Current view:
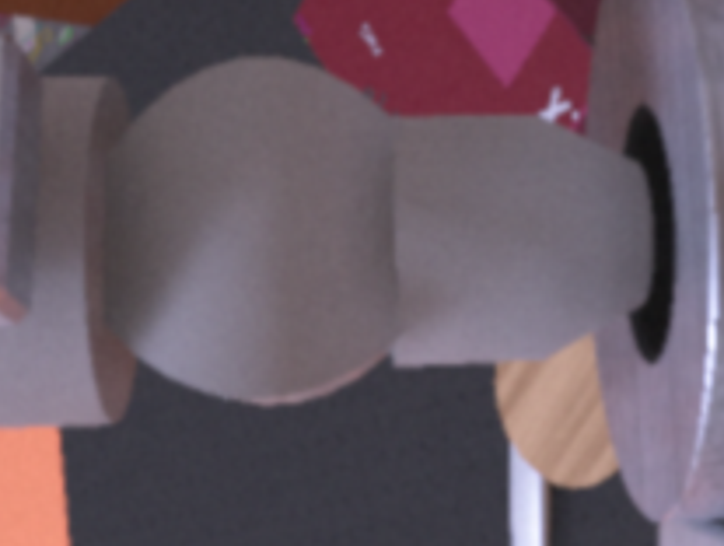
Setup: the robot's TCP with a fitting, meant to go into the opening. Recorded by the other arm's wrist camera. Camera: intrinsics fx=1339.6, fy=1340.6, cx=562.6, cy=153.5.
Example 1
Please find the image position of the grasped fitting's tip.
[636, 233]
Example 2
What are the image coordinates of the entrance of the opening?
[644, 233]
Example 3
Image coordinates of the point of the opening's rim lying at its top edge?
[641, 113]
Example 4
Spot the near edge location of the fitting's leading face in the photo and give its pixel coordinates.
[652, 233]
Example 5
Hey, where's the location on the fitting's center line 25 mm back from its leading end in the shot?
[406, 240]
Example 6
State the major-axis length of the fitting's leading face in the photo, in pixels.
142
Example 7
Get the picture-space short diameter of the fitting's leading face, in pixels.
30
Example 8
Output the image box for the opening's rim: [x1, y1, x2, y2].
[620, 113, 674, 355]
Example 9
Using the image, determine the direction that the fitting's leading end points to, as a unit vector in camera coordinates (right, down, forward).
[0.99, -0.02, 0.16]
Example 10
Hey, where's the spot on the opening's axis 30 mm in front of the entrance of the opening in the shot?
[368, 241]
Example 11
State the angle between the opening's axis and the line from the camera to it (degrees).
77
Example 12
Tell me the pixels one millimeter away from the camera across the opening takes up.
2.0
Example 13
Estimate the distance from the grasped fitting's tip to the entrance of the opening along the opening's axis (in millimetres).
1
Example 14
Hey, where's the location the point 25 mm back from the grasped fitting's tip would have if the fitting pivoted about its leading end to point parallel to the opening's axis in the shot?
[406, 240]
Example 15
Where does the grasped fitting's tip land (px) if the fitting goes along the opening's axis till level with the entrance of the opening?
[645, 233]
